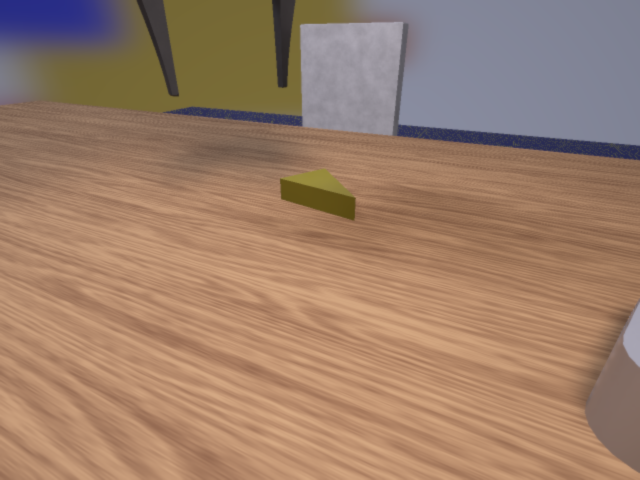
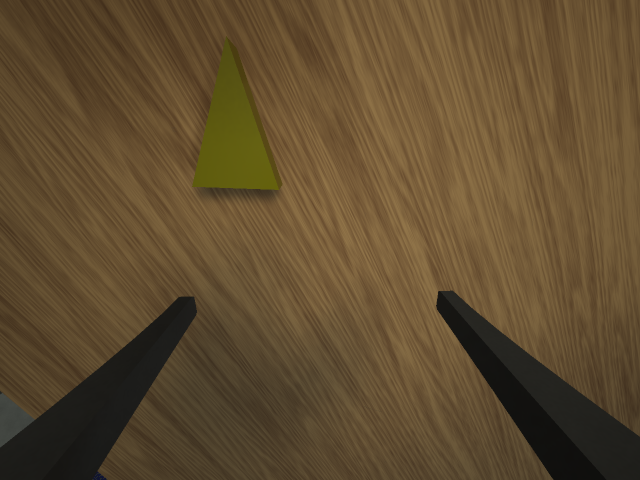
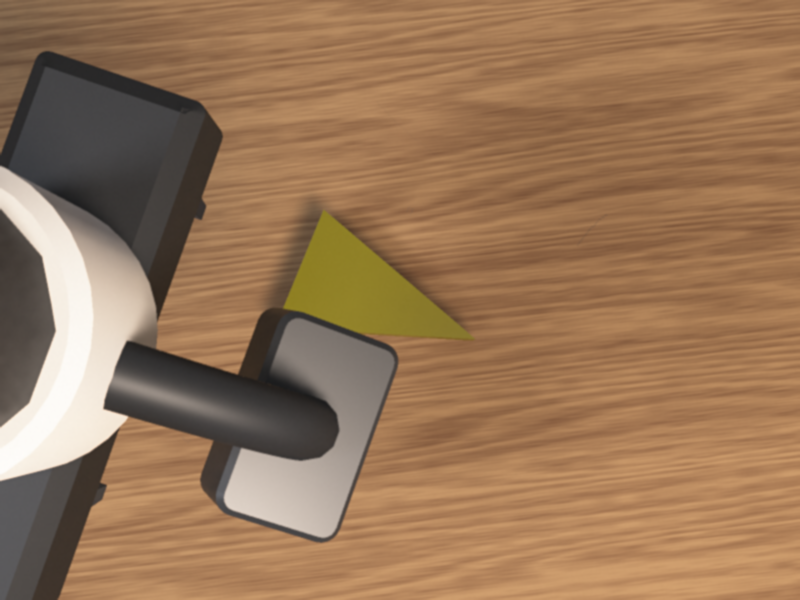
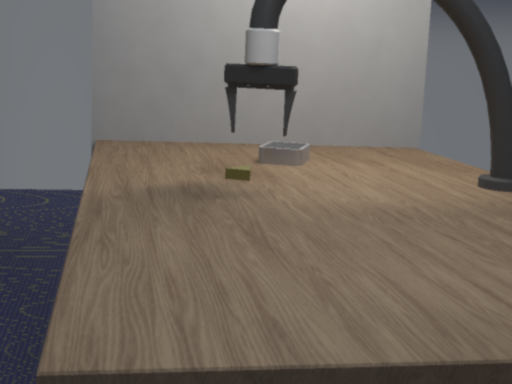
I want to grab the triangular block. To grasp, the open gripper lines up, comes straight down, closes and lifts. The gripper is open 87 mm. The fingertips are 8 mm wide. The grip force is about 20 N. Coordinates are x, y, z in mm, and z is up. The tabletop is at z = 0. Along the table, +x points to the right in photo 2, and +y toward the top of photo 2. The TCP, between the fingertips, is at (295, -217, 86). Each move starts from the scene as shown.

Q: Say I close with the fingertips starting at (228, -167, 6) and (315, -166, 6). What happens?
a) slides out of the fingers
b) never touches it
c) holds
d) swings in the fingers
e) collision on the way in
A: c

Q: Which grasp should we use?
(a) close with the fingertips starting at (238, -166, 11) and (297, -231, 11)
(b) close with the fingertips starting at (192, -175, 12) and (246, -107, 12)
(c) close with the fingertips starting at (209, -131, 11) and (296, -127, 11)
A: (c)

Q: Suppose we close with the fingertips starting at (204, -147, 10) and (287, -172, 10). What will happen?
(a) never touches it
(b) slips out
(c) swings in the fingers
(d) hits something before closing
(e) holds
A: e

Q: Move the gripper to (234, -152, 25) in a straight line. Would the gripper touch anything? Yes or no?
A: No

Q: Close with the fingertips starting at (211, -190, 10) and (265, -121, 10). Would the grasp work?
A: Yes.

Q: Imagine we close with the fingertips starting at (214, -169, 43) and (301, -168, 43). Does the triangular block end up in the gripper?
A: No.

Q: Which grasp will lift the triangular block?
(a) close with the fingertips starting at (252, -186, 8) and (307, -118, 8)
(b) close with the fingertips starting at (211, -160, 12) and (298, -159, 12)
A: (b)

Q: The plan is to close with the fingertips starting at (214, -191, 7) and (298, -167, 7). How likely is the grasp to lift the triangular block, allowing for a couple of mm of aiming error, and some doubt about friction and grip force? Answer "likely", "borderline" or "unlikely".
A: likely
